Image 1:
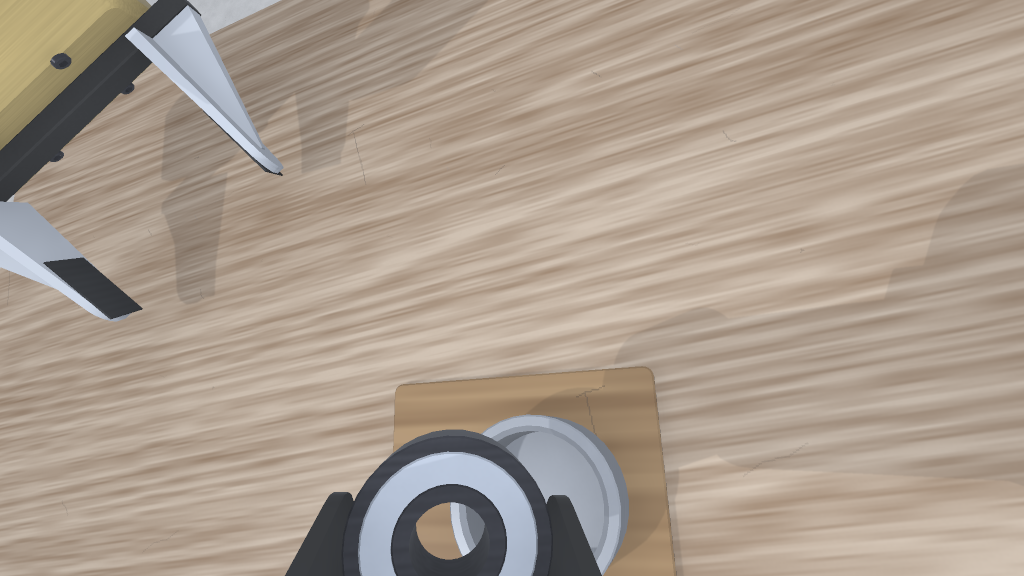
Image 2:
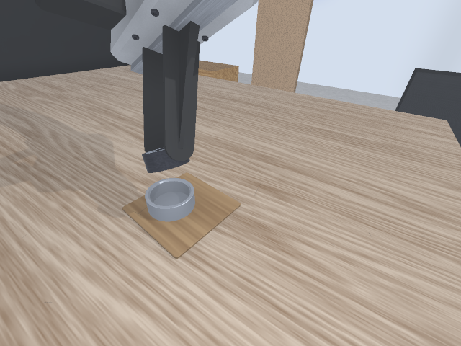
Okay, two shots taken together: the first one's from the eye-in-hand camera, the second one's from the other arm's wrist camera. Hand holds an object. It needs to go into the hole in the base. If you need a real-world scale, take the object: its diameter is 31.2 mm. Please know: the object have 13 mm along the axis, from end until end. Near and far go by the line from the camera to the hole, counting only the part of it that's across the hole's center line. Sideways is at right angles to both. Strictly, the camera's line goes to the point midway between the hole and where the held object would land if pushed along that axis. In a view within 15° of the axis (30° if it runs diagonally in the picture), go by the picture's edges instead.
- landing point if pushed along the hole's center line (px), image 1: (505, 502)
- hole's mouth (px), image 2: (170, 191)
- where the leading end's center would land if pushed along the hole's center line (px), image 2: (173, 195)
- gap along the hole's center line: 28.0 mm
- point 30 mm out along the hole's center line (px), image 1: (477, 530)
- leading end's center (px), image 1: (450, 522)
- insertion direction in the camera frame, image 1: [0.33, 0.26, 0.91]
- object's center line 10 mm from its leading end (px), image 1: (449, 538)
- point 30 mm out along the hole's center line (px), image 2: (165, 160)
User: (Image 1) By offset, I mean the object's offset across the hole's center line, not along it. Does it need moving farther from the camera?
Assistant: No.
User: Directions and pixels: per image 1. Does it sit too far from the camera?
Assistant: Yes.
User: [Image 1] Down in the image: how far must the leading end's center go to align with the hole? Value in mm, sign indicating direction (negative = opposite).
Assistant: 2.7
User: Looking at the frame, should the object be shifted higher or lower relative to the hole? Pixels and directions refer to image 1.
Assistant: Lower
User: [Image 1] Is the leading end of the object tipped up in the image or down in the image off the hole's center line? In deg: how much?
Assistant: up, 13°
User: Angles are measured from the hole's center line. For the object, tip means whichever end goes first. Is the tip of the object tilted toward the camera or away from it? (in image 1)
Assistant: away
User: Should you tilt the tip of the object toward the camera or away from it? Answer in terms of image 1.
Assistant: toward
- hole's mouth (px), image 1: (530, 506)
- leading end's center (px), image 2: (169, 166)
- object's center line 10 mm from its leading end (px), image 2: (165, 152)
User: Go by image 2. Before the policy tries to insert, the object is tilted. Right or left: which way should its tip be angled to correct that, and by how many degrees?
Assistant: Left, 8 degrees
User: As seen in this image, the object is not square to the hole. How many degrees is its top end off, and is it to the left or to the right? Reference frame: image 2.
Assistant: 8 degrees, to the left
